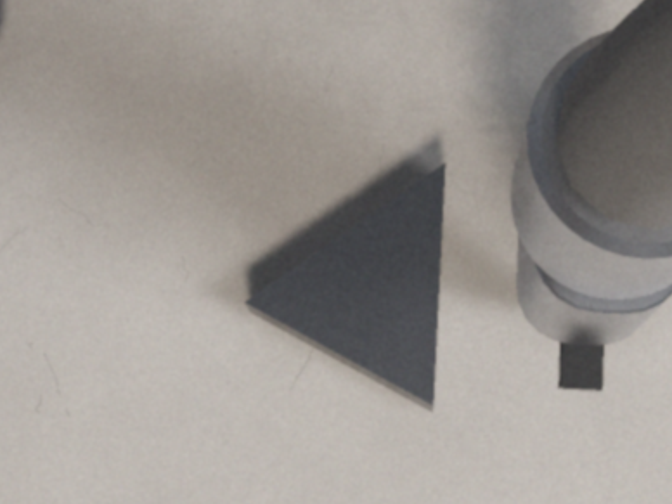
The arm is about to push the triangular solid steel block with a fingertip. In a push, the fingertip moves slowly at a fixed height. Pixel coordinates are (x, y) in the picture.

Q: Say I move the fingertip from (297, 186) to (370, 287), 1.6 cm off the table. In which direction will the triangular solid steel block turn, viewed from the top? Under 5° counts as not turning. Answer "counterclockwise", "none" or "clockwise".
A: none

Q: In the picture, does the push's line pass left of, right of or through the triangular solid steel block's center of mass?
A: Through it

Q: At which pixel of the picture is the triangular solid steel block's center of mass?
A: (375, 294)

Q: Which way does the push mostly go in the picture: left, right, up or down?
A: down
